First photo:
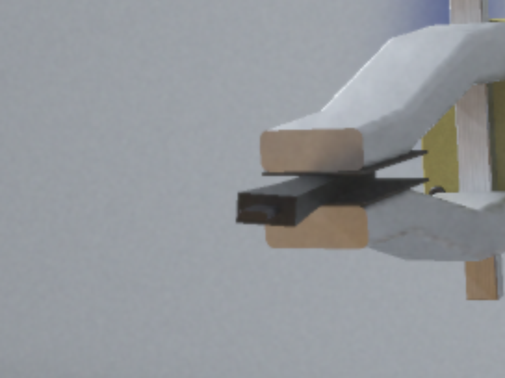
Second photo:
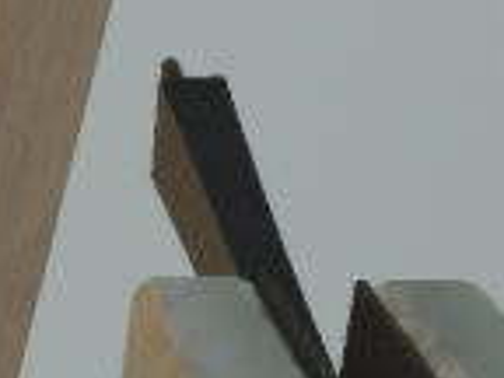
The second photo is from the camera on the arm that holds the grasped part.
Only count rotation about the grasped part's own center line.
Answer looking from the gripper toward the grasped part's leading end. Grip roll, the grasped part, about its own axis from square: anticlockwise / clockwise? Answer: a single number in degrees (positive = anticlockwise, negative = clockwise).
6
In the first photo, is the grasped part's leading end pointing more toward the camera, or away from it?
toward
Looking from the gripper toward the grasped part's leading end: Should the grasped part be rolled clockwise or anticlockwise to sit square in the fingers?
clockwise
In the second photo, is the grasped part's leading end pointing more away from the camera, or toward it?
away
